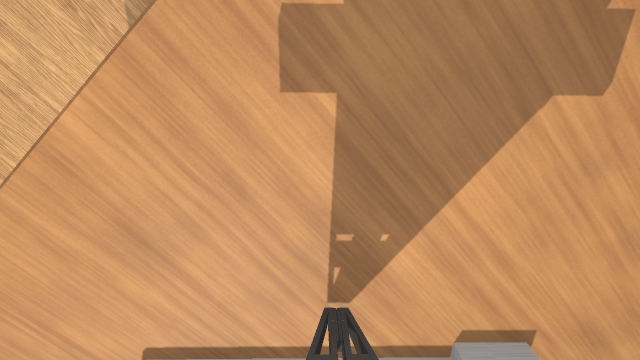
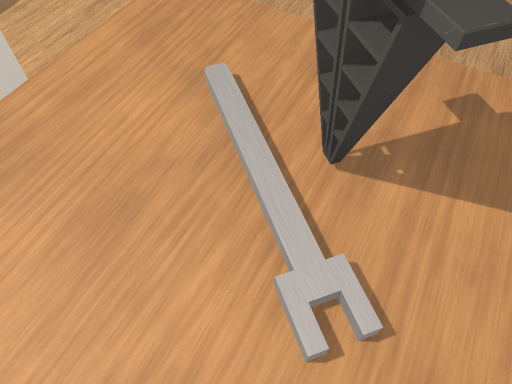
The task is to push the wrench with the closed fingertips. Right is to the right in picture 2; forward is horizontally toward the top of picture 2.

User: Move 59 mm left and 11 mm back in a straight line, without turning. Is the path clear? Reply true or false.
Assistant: false
